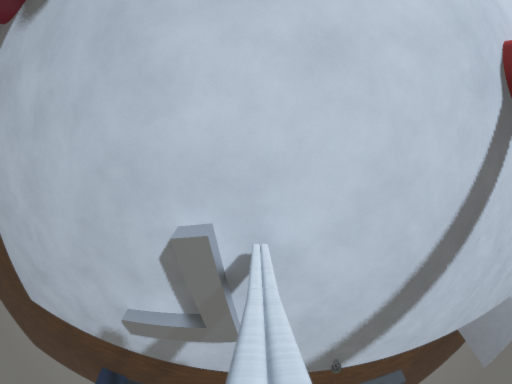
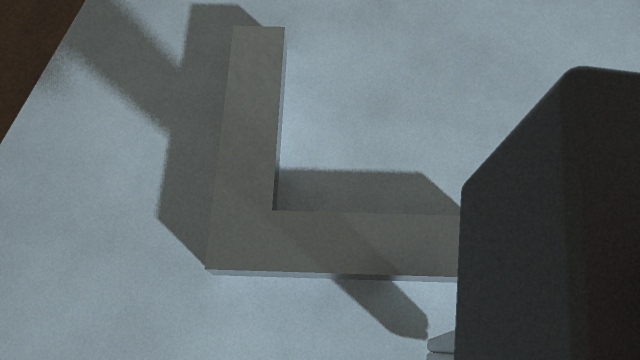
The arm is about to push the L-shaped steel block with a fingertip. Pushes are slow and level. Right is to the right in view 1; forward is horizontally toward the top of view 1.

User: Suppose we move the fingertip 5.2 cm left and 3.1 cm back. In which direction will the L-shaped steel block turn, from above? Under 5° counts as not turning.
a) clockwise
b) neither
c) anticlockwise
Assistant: c

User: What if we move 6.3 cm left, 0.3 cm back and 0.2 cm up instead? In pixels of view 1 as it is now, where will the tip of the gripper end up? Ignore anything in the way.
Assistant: (169, 254)

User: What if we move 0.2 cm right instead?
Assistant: (263, 252)

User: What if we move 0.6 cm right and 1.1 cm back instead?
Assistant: (267, 265)

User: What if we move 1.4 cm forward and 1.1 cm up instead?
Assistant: (260, 244)
